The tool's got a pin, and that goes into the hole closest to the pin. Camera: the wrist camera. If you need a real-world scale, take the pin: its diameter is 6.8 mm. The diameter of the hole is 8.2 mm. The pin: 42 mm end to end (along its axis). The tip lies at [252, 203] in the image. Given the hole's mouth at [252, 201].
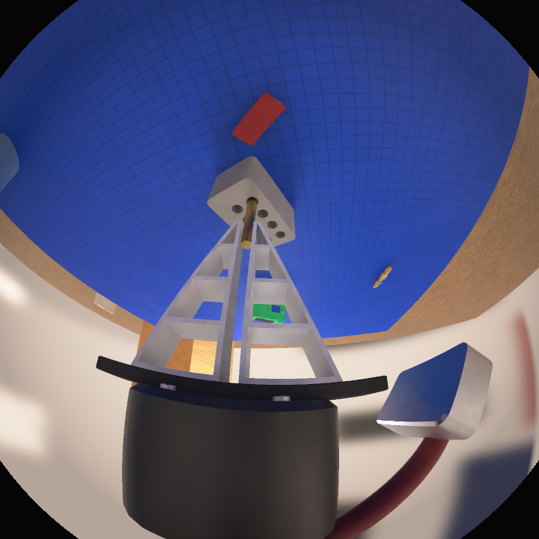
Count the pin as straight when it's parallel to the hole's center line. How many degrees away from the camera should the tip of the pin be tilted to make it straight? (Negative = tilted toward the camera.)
-6°
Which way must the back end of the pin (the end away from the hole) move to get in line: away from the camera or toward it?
Away from the camera
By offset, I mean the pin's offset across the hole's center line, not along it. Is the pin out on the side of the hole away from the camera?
Yes
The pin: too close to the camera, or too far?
Too far
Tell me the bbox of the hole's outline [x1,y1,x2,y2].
[246, 197, 258, 206]
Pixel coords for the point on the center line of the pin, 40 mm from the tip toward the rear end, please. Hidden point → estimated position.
[246, 242]
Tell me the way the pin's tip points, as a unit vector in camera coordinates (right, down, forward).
[0.02, -0.79, 0.62]
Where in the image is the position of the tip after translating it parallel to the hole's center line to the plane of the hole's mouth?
[252, 203]
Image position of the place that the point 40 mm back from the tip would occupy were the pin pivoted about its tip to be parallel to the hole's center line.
[246, 247]
